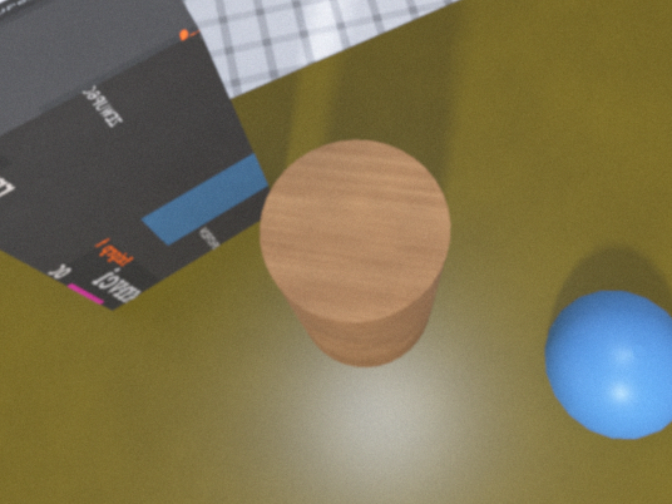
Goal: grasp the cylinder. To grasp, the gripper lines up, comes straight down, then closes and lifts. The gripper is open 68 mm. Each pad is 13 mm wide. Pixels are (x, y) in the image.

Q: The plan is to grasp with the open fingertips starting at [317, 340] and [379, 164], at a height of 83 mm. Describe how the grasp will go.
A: It's held firmly, and lifts cleanly.
